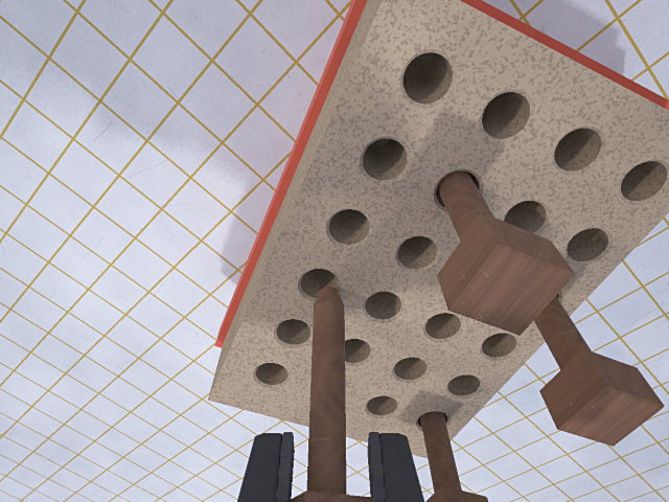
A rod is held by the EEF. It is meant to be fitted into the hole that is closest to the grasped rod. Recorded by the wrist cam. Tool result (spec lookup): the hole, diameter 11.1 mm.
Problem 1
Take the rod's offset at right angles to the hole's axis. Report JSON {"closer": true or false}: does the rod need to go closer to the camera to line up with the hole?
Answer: {"closer": true}
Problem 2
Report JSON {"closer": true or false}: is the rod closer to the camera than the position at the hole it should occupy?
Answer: {"closer": false}
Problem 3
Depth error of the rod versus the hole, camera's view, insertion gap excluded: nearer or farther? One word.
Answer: farther
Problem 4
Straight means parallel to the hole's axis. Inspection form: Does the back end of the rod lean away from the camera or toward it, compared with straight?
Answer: The back end leans 18° away from the camera.
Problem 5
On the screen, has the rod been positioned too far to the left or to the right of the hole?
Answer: It has been positioned too far to the right.
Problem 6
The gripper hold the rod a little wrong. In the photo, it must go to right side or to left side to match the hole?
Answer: Left side
